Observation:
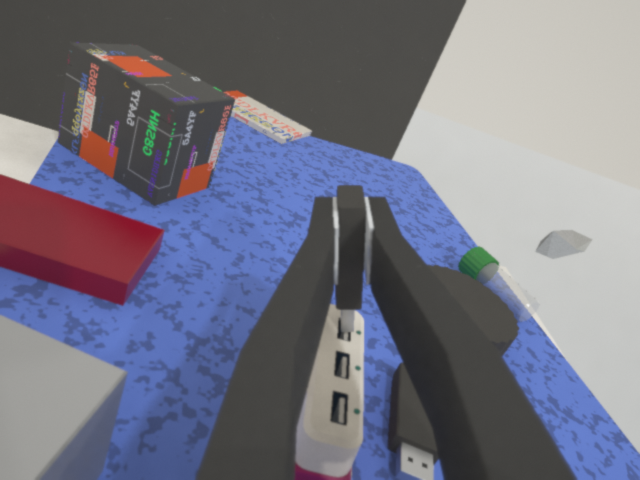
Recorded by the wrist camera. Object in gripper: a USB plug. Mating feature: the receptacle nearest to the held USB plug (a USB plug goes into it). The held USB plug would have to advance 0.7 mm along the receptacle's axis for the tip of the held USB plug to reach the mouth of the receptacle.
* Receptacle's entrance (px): [344, 329]
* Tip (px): [346, 321]
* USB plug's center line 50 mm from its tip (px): [350, 200]
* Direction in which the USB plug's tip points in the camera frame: [0.00, 0.87, 0.50]
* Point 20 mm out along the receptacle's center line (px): [360, 285]
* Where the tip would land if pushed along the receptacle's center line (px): [346, 323]
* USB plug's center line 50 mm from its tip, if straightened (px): [389, 203]

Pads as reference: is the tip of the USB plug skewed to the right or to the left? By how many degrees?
0°

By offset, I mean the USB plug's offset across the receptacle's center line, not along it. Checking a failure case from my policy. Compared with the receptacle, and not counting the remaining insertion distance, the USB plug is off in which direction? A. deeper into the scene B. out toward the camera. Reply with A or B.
A

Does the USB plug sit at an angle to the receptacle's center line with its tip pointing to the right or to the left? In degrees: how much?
Right, 14°

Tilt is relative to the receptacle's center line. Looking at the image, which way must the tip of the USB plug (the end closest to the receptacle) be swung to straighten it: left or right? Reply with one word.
left

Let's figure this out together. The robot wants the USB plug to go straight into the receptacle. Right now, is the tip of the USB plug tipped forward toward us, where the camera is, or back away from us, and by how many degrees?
Back away from us, 5 degrees.

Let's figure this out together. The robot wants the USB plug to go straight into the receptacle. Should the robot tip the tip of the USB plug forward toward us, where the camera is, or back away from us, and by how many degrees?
Forward toward us, 5 degrees.

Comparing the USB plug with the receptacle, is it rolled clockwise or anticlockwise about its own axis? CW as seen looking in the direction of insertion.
Anticlockwise
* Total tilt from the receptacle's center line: 15°
